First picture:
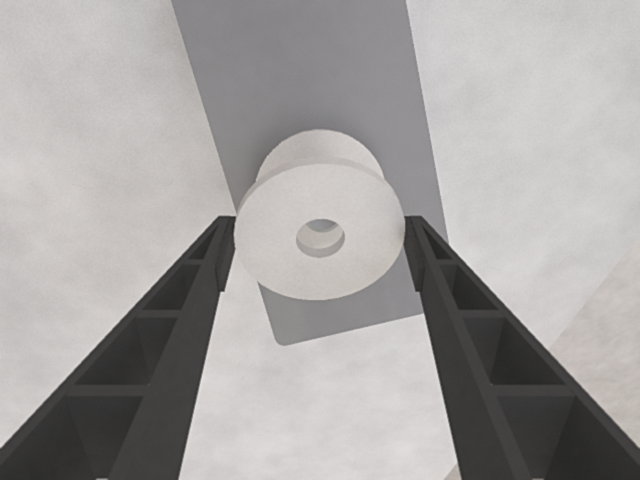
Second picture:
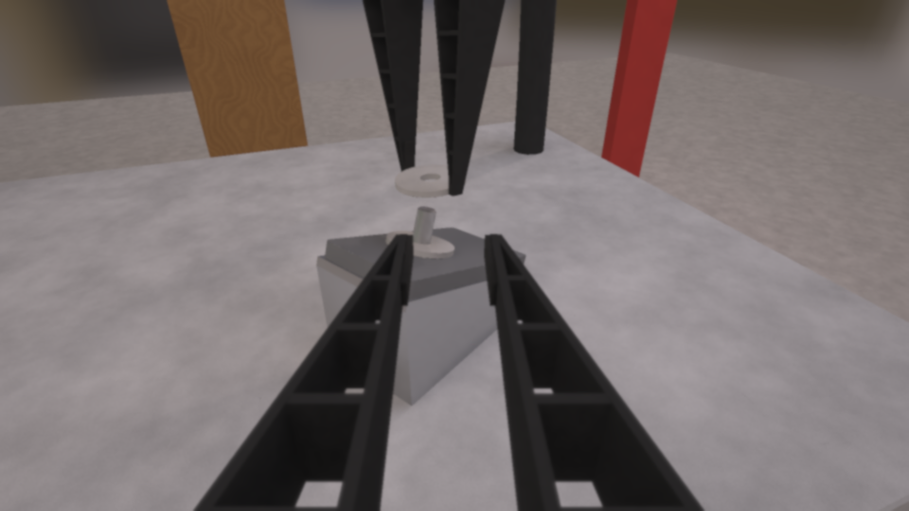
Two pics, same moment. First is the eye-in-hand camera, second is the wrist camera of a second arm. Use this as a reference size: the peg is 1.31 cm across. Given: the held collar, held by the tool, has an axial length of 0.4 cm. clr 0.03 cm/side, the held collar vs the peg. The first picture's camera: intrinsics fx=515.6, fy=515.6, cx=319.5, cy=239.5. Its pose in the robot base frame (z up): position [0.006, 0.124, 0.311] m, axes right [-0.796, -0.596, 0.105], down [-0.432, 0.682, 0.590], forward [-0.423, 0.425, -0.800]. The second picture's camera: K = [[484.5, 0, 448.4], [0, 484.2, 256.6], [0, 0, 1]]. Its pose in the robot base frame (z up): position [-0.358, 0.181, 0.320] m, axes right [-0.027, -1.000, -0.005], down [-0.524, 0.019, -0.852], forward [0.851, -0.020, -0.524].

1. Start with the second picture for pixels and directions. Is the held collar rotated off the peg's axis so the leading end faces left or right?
right
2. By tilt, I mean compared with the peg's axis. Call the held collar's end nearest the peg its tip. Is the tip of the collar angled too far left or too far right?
Too far right
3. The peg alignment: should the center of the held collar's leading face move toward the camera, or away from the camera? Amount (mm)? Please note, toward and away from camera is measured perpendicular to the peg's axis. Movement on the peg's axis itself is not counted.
toward, 1.1 mm
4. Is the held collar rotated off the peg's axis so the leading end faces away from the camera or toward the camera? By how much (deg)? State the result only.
away, 14.9°
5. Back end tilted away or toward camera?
toward
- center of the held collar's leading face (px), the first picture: [319, 229]
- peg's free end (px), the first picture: [322, 214]
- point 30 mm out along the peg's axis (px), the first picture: [326, 243]
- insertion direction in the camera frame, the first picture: [-0.03, -0.30, 0.95]
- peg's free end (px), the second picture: [427, 208]
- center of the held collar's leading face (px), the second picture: [430, 183]
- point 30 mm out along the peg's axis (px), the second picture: [436, 164]
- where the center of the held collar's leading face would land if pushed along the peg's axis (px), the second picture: [426, 207]
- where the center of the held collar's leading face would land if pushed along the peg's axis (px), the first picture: [317, 214]
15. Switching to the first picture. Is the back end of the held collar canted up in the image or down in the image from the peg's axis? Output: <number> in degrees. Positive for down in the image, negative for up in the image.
20.2
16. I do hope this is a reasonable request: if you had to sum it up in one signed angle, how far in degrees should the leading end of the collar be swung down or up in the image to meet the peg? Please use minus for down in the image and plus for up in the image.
-20.2°
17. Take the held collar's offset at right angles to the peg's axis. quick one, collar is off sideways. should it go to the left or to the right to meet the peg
to the right
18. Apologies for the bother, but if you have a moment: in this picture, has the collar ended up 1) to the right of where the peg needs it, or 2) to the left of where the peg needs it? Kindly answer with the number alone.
2
